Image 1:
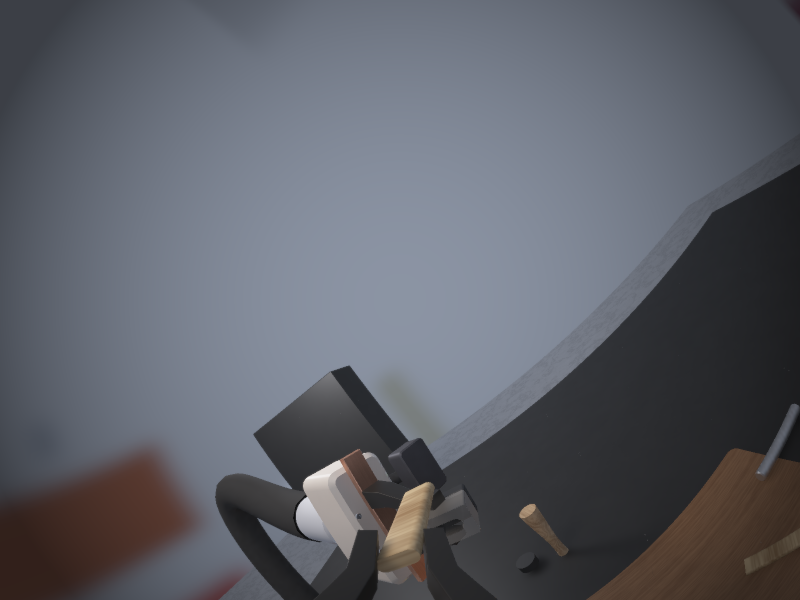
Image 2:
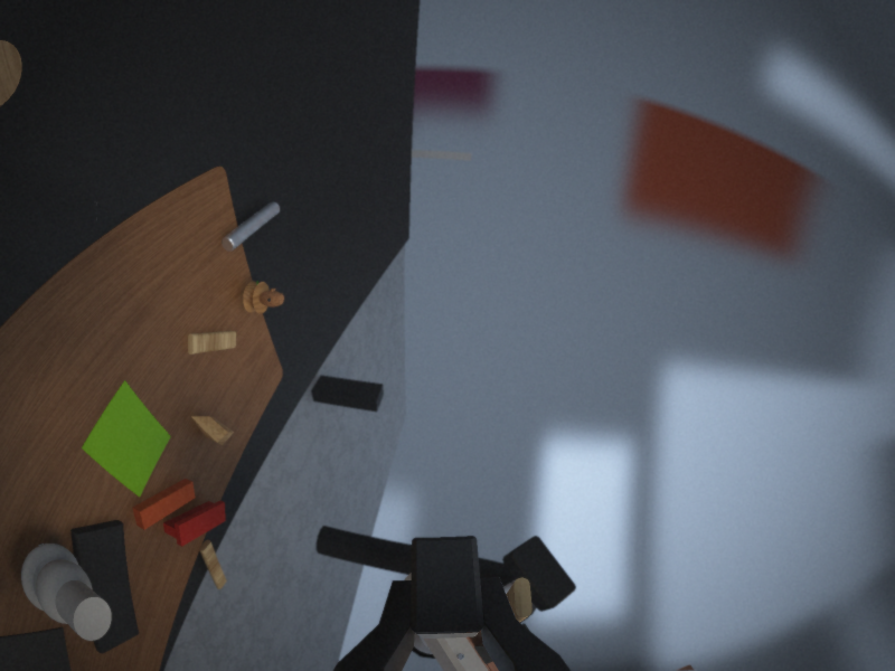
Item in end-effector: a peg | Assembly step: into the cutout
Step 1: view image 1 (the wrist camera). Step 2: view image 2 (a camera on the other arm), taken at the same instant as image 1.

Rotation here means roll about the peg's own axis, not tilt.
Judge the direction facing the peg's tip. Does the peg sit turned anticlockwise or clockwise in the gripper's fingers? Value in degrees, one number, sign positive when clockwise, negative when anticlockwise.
+30
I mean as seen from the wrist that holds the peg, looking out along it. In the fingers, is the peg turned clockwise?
No
